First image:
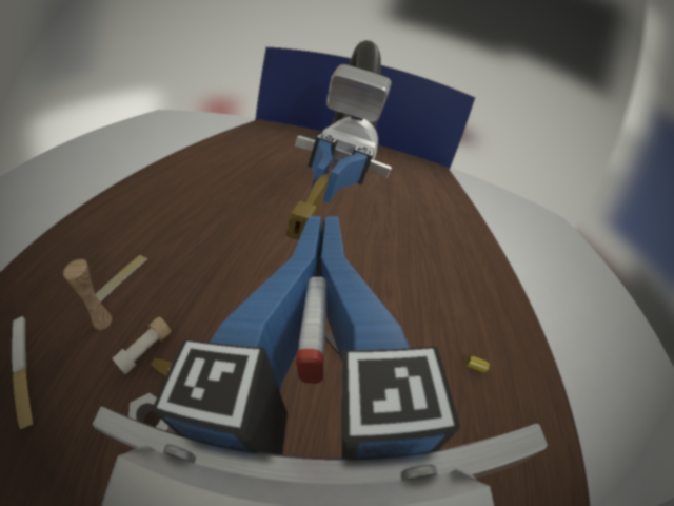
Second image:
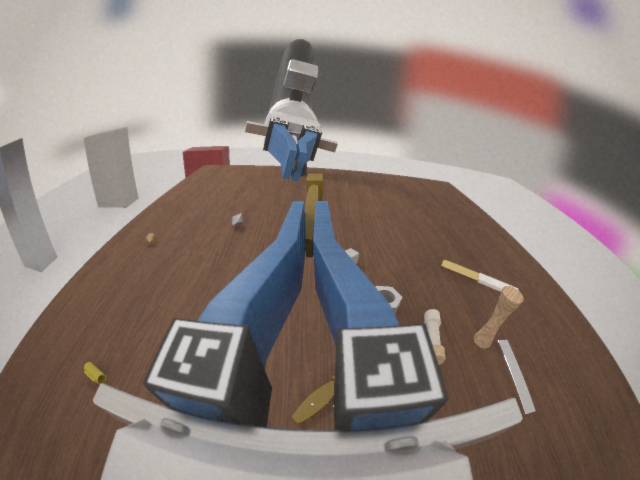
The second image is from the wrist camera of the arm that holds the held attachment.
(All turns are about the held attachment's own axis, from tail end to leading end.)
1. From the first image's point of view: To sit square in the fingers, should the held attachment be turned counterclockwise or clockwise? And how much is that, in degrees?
1° clockwise
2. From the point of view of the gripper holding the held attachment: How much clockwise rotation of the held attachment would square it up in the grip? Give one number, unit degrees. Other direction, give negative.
-1
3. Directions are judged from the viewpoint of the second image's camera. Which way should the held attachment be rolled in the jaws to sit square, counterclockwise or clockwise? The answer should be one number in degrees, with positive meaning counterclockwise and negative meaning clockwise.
1
